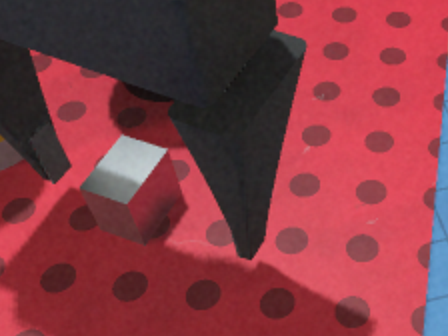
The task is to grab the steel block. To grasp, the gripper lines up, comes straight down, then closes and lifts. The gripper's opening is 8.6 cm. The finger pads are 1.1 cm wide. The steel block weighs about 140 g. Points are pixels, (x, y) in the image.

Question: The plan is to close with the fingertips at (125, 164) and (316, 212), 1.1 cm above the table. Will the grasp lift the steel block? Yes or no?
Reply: No
